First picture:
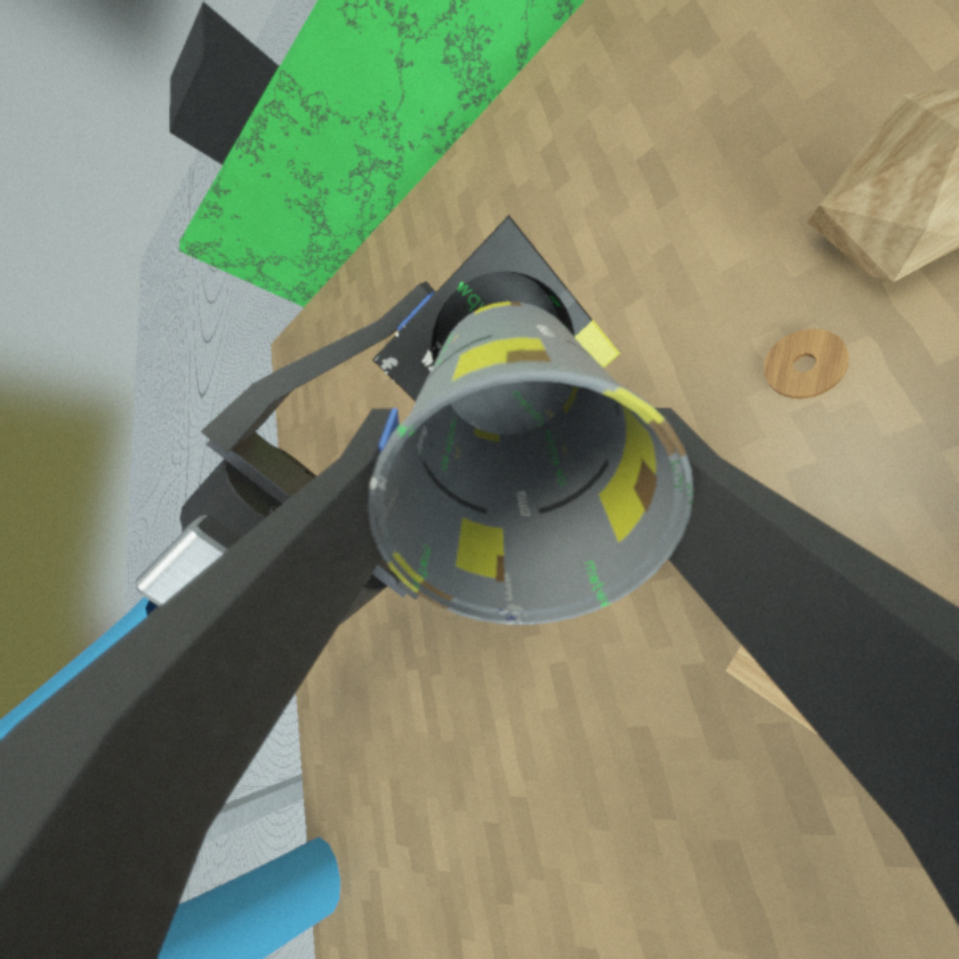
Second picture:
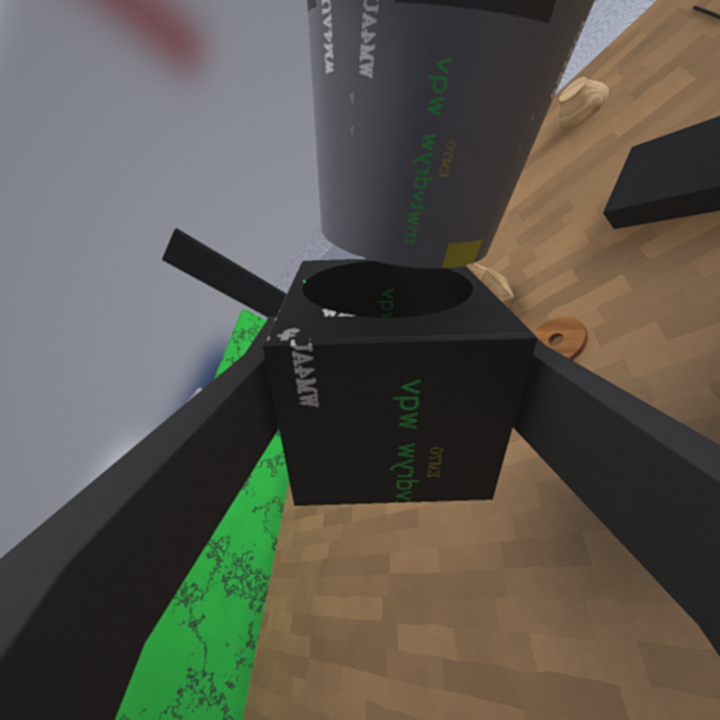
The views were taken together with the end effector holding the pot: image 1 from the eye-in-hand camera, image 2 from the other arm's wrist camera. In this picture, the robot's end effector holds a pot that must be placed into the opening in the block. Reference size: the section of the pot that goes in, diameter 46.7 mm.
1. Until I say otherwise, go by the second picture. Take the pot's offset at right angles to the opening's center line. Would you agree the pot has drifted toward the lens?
Yes
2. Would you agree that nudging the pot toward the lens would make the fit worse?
Yes
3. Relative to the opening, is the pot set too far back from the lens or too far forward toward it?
Too far forward toward the lens, 3 mm.
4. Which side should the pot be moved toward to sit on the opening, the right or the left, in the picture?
left
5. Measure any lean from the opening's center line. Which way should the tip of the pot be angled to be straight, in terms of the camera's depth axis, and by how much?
Toward the camera, 7°
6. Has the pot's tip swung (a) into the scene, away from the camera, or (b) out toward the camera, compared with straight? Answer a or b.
a
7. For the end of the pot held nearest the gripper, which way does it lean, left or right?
right
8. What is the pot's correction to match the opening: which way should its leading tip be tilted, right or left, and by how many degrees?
Right, 7 degrees
